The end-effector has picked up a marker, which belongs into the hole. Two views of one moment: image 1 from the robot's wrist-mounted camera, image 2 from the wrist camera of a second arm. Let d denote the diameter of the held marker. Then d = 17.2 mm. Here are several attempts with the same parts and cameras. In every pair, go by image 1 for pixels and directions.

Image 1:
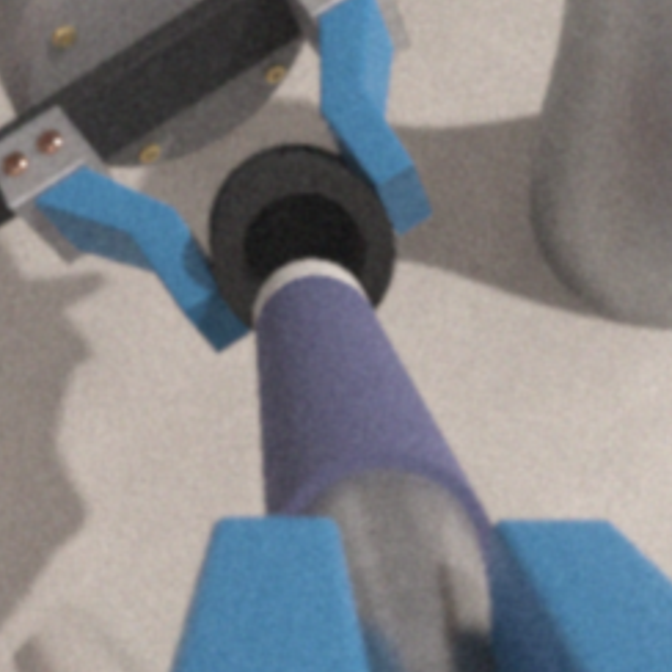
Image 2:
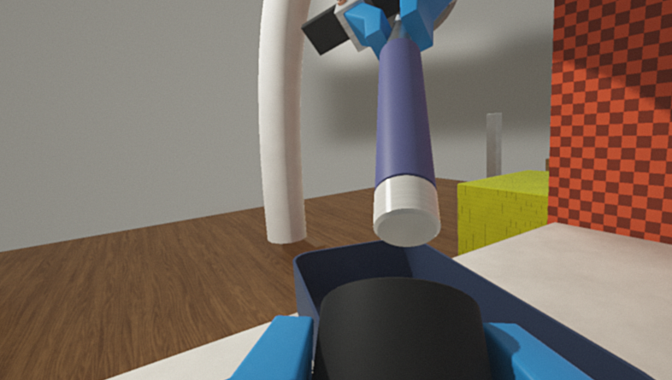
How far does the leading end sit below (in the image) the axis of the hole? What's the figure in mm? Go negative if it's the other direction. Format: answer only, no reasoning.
6

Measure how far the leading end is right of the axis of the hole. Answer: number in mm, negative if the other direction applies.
0

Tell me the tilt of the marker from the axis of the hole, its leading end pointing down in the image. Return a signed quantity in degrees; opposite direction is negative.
0

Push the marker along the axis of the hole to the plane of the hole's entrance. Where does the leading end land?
(302, 287)

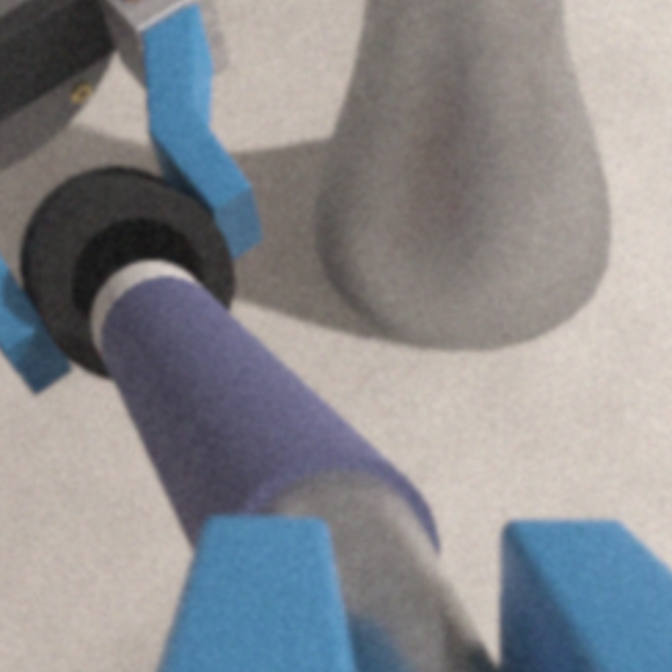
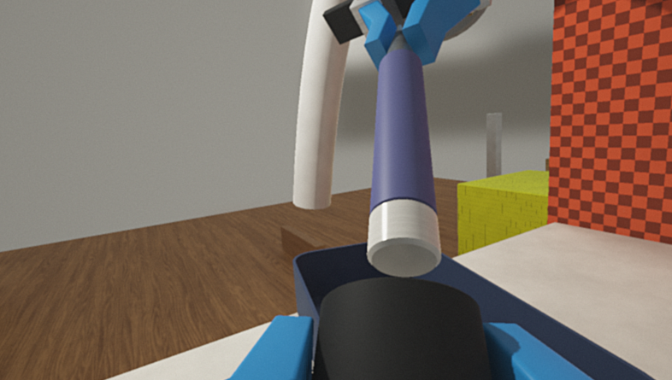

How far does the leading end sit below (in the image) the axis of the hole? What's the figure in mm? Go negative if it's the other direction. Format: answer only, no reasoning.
3

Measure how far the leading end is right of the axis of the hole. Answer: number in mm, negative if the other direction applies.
0

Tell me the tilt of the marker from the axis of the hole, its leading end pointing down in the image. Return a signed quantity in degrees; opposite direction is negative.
-2

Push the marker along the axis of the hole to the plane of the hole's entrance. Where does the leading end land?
(136, 303)
